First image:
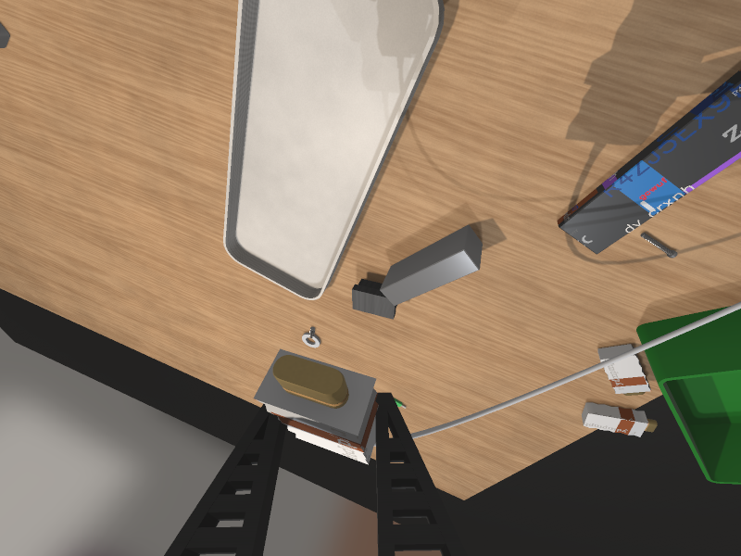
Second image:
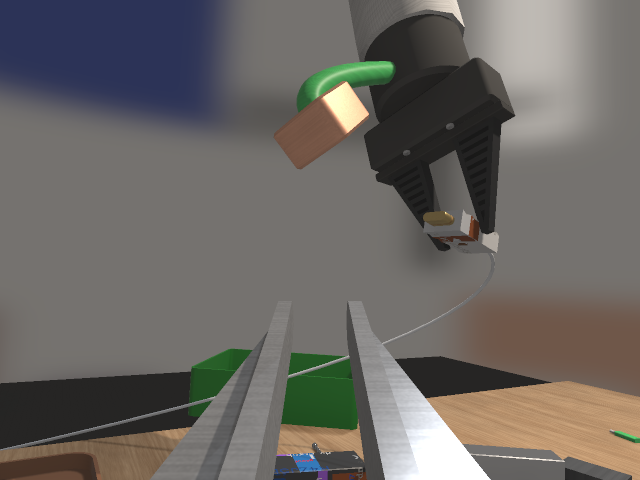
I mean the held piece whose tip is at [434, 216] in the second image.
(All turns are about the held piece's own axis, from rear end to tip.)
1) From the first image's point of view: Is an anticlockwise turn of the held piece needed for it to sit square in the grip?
yes
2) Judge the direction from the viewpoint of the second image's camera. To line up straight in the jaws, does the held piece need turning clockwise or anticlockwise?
anticlockwise
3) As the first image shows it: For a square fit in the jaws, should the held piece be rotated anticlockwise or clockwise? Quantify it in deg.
anticlockwise, 19°
